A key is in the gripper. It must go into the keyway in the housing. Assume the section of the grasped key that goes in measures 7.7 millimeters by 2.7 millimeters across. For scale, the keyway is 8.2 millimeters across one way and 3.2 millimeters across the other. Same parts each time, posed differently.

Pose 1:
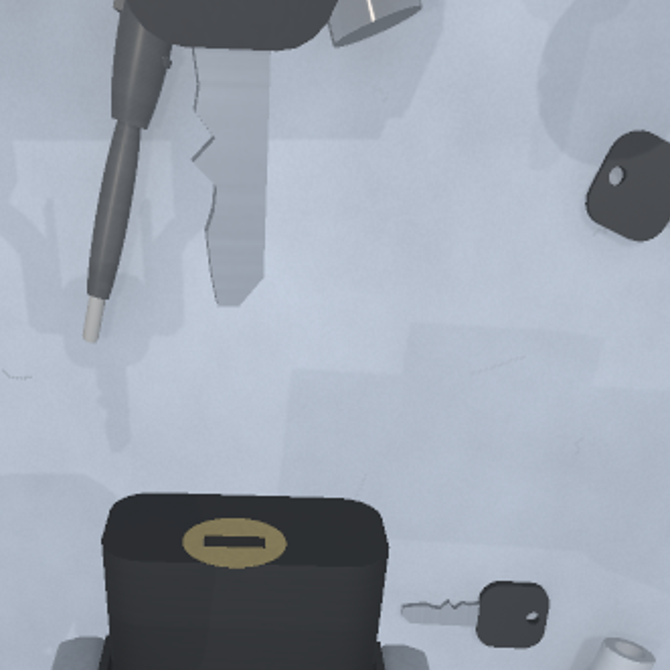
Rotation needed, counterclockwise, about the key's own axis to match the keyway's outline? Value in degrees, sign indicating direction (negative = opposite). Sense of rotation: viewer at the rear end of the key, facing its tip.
-8
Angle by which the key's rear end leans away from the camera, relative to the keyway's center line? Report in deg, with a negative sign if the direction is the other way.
0
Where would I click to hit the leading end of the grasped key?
[227, 303]

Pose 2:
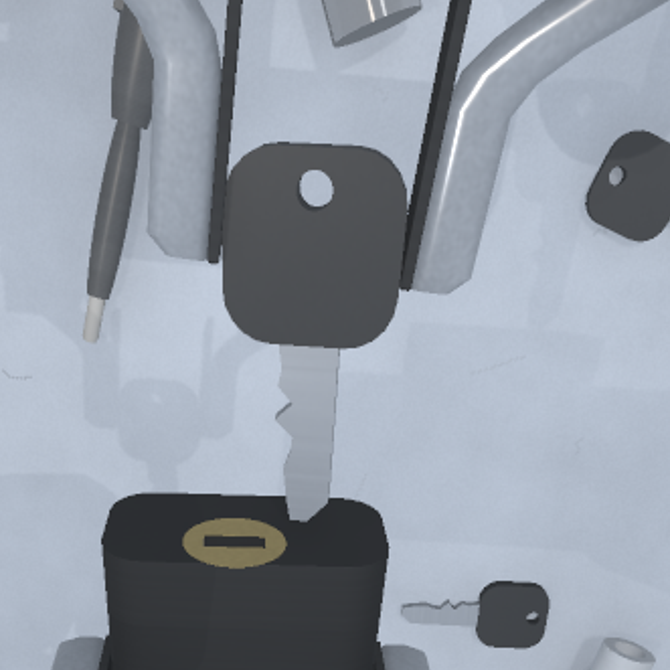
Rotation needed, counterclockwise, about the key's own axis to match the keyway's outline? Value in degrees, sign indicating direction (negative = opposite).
9
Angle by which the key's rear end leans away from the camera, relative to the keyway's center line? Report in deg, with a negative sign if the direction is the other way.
1
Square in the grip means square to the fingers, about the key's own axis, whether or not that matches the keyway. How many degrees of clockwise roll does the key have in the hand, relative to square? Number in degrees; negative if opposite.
9
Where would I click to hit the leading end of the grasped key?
[299, 516]

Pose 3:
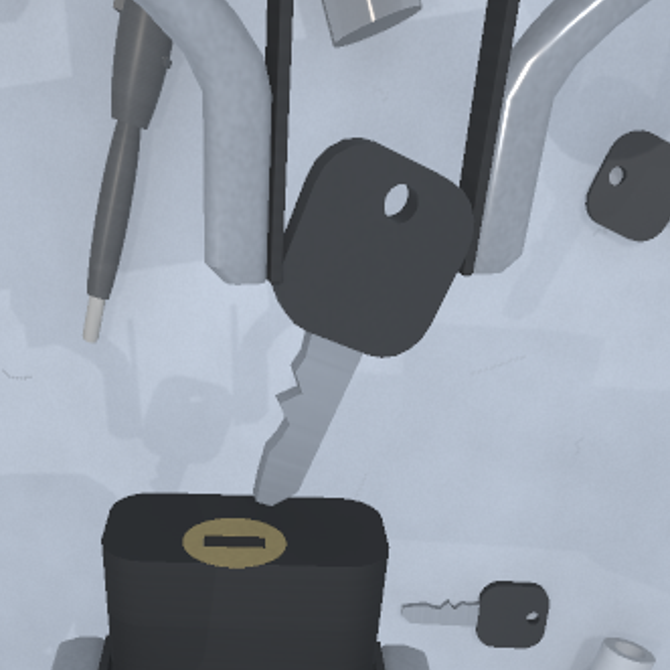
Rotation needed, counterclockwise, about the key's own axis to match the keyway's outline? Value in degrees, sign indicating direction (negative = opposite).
-12
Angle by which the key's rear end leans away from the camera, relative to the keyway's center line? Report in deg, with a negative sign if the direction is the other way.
1
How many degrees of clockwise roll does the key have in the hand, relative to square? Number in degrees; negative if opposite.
4
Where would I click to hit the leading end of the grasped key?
[262, 499]

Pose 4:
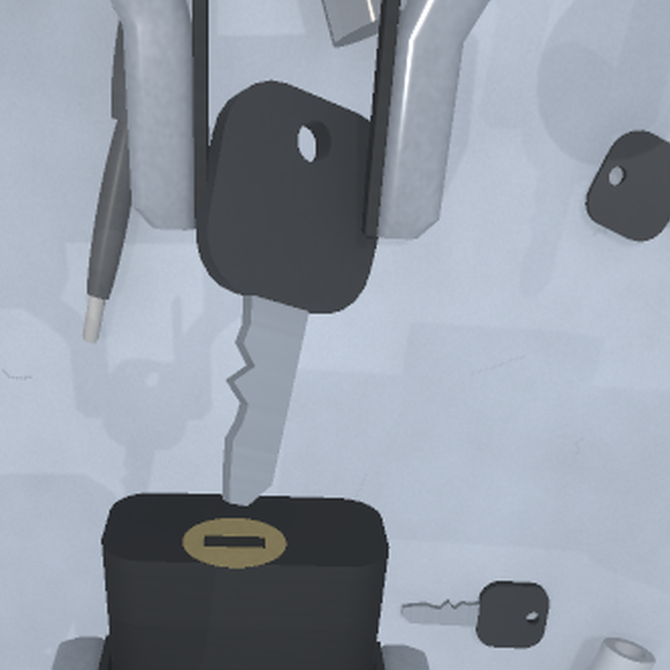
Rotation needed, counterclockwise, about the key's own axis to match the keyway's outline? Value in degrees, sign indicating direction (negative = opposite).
-21
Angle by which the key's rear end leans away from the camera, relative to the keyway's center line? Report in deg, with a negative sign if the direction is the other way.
19
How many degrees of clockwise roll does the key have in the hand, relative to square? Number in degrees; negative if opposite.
-23
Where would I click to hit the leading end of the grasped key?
[234, 502]

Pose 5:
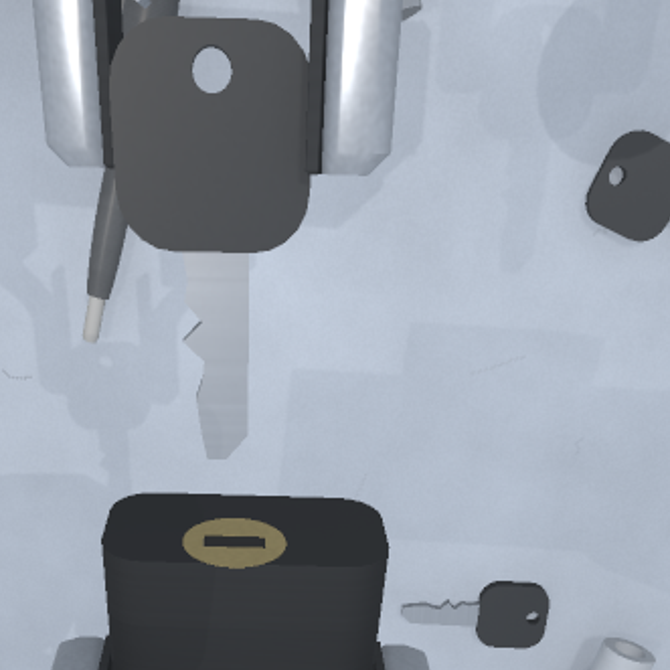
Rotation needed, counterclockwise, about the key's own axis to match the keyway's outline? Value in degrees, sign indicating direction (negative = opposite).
-2
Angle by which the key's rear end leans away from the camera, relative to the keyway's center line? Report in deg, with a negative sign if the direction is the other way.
5
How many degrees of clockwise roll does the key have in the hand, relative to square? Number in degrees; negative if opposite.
-15
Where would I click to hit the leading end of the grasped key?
[216, 456]

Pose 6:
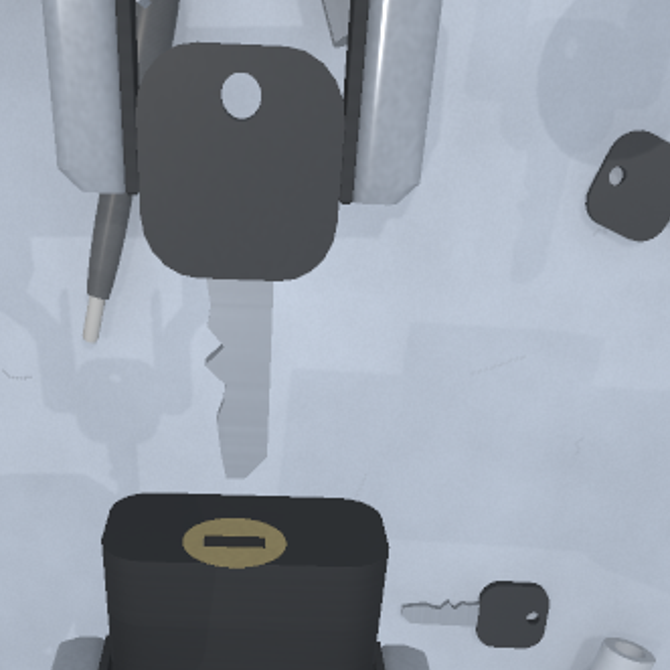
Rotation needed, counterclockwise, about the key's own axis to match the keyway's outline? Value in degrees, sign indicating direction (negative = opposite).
0
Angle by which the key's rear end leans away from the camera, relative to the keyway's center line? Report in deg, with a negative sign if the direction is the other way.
0
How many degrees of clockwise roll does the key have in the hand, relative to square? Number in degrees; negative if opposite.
0
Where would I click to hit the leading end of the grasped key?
[235, 474]

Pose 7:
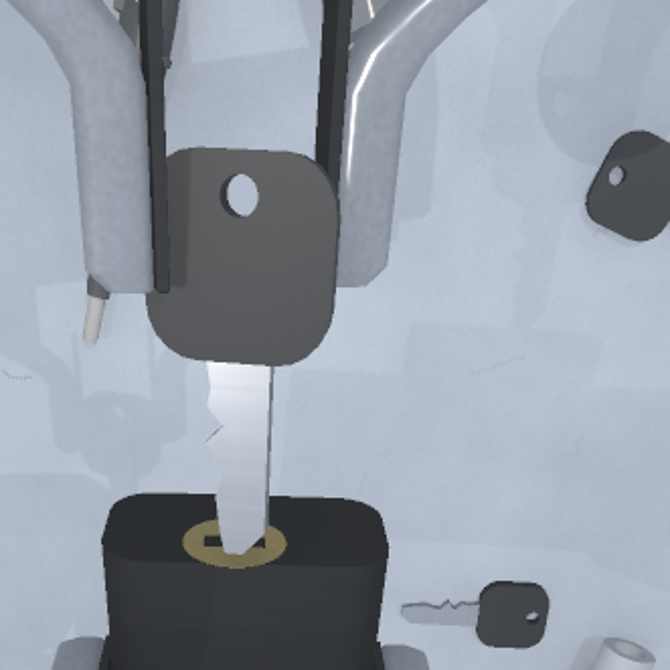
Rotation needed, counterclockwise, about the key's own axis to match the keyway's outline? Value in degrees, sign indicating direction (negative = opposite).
11
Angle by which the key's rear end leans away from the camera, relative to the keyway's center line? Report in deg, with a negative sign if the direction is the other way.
6
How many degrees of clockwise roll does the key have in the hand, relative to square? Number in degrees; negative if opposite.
26
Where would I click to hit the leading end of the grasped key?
[235, 549]

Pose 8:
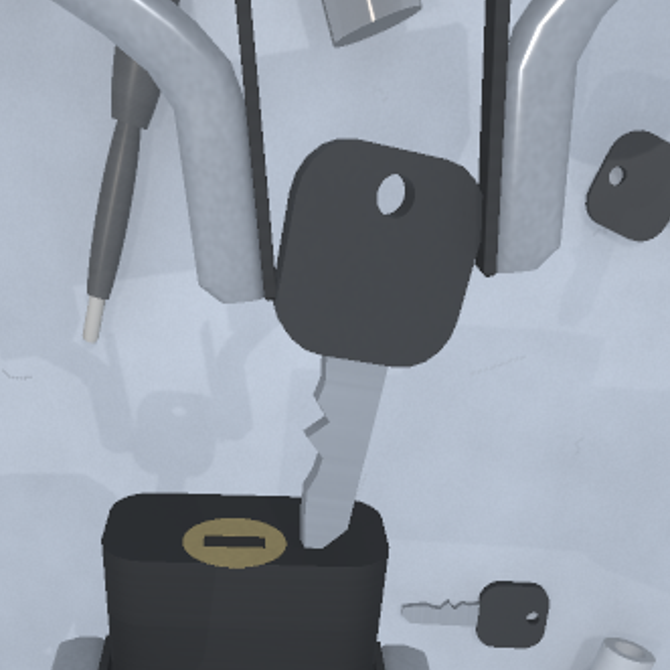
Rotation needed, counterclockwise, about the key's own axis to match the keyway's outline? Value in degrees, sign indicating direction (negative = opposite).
-8
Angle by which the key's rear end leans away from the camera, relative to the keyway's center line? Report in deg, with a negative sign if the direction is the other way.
5
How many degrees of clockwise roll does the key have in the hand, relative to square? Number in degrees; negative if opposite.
-9
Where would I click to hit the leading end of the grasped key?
[310, 543]
